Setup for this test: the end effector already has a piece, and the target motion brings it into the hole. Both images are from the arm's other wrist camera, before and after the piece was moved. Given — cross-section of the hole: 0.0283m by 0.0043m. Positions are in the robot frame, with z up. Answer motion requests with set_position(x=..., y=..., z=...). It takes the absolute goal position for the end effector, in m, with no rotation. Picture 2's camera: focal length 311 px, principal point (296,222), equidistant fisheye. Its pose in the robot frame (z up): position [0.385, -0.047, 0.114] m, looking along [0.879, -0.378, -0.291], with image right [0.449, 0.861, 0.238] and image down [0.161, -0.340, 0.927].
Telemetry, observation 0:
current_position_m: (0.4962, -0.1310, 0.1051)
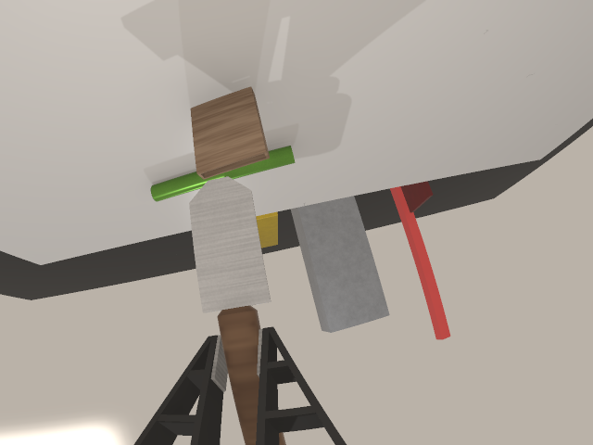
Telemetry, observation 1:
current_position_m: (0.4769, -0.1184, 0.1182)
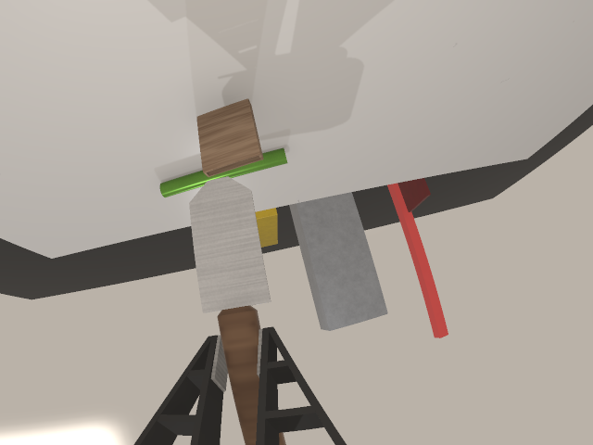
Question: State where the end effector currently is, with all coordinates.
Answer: (0.4769, -0.1184, 0.1182)
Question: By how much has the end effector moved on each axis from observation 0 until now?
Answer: (-0.0193, 0.0126, 0.0131)
